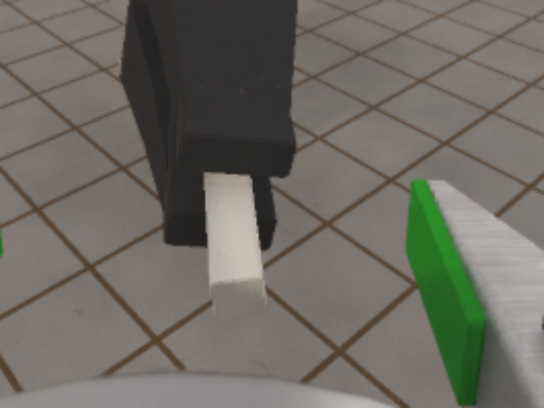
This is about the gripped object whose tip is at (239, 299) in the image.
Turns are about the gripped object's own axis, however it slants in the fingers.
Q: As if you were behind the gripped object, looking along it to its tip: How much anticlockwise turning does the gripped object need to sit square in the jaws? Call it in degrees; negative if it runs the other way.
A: 16
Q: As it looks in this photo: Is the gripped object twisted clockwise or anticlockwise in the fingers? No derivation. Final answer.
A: Anticlockwise
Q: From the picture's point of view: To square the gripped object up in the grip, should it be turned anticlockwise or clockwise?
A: Clockwise
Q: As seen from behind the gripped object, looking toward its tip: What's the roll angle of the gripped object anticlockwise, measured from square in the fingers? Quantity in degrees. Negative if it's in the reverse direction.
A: -16
